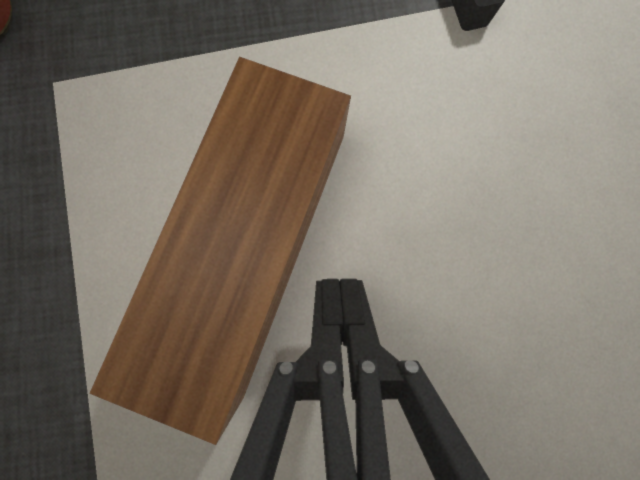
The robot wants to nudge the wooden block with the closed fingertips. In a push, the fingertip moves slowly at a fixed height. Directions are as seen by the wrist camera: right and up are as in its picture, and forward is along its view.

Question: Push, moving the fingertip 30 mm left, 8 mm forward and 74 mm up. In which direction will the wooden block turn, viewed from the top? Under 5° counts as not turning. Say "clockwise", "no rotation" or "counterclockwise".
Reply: counterclockwise
